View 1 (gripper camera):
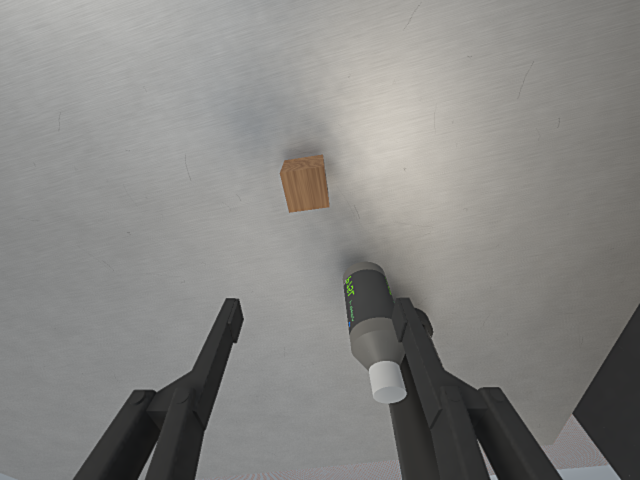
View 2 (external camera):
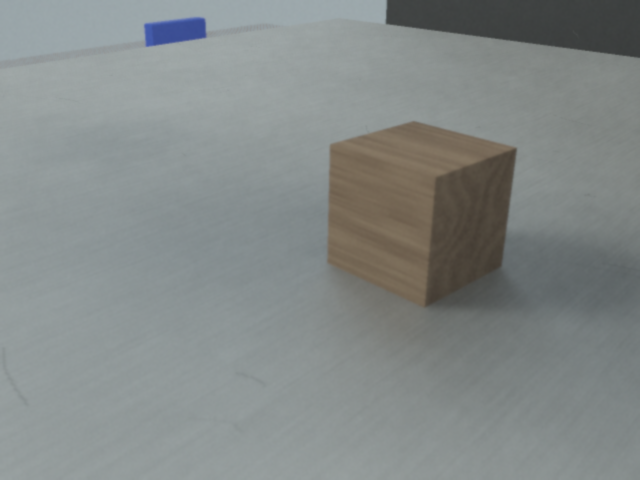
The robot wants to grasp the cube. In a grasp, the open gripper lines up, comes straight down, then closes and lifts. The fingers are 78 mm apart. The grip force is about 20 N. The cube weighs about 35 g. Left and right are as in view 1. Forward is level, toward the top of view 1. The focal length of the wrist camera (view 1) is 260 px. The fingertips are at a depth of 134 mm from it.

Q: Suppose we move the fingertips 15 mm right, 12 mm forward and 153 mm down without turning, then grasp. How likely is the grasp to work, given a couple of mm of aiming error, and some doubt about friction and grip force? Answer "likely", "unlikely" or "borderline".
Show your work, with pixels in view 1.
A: Open fingertips: [293, 180] and [372, 180]
Their height above the table: 13 mm
Way in: a finger hits the cube at [289, 197].
Answer: unlikely
